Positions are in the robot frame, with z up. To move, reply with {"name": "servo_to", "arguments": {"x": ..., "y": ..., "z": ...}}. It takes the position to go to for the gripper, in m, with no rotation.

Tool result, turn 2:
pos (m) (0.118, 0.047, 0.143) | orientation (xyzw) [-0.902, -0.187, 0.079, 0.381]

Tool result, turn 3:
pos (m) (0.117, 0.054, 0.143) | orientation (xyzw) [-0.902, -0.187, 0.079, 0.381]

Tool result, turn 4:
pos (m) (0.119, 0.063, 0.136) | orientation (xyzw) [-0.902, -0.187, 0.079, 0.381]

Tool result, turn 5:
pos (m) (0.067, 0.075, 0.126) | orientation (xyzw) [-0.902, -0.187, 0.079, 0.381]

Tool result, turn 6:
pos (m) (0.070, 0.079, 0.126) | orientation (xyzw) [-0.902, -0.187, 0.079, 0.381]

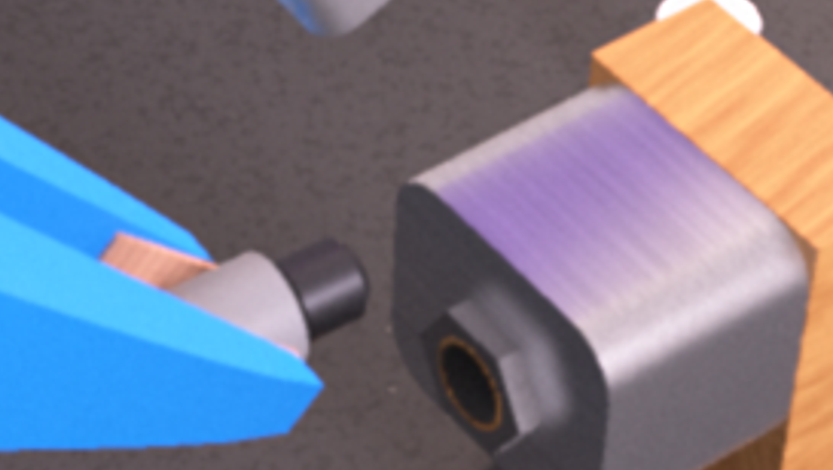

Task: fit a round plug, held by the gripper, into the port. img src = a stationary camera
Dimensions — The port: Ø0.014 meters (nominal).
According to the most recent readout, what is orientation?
[-0.902, -0.187, 0.079, 0.381]
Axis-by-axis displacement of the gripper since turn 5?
(0.003, 0.004, 0.000)
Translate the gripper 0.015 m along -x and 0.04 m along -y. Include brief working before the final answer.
Now at (0.070, 0.079, 0.126)
Move by (-0.015, -0.040, 0.000)
x: 0.070 - 0.015 = 0.055
y: 0.079 - 0.040 = 0.039
z: 0.126 + 0.000 = 0.126
Answer: {"name": "servo_to", "arguments": {"x": 0.055, "y": 0.039, "z": 0.126}}
